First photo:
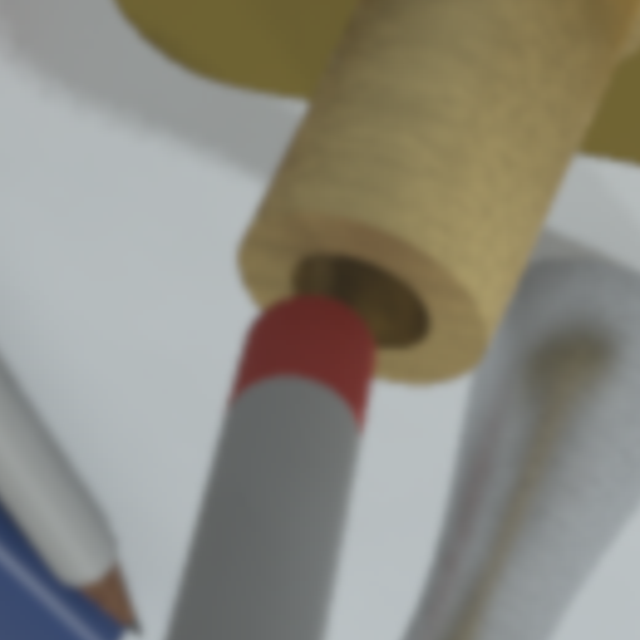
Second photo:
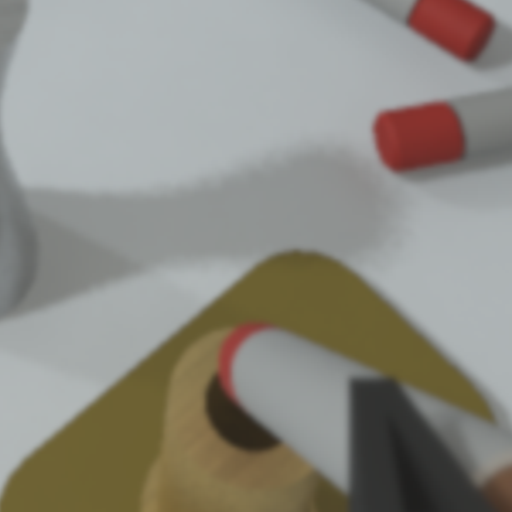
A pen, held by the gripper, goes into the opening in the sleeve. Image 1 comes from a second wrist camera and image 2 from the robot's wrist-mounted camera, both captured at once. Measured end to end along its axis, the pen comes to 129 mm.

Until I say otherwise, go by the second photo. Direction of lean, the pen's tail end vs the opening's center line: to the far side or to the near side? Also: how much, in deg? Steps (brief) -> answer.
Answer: Leading end at [257, 365]
30 mm back along its center line: [303, 393]
If it were straight, that would be at [281, 240]
The difference has a component of 121.9 px to the near side
At about 8.34 px/mm, that's 121.9 / 8.34 = 14.6 mm
Its tail end leans asin(14.6 / 30) = 29° that way, so its leading end points to the far side
So: near side, 29 degrees
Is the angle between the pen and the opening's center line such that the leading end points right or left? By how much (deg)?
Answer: left, 10 degrees
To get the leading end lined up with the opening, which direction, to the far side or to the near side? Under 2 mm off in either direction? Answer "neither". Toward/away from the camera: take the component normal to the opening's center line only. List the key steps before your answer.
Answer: The second photo: leading end at [257, 365], opening at [250, 405]
The first photo: leading end at [310, 348], opening at [360, 302]
Let g be the gap along the axis, d the offset away from the second photo's camera, and s the offset to the right in the second photo
s ≈ 0.0 mm
In the second photo it looks 4.8 mm out along the axis: 0.43 g + 0.9 d = 4.8
In the first photo it looks 4.7 mm out along the axis: 0.86 g + 0.43 d - 0.29 s = 4.7
Solving: g = 3.7 mm, d = 3.6 mm
So: near side
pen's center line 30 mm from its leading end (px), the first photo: [259, 575]
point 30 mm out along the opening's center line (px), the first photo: [203, 633]
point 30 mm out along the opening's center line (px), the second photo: [273, 285]
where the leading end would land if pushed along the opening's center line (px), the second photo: [255, 378]
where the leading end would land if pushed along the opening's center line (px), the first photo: [328, 310]
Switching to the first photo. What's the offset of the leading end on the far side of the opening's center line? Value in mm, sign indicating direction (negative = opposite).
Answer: 3.0
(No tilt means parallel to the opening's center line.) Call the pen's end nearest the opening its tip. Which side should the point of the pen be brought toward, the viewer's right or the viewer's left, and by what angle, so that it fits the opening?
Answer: The viewer's right, 7°
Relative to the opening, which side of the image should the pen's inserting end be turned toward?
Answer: Right
